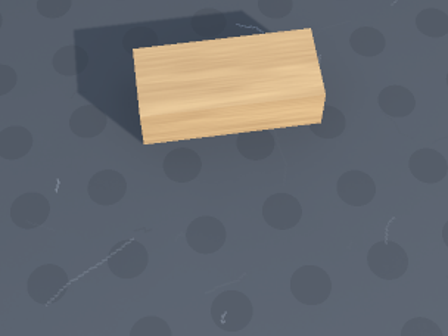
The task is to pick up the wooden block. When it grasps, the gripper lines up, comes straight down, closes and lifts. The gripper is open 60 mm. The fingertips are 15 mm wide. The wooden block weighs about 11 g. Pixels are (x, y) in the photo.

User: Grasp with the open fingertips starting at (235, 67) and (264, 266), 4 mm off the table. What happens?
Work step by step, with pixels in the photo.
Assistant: Way in: a finger hits the wooden block at (262, 43).
Answer: A finger hits the wooden block on the way in.
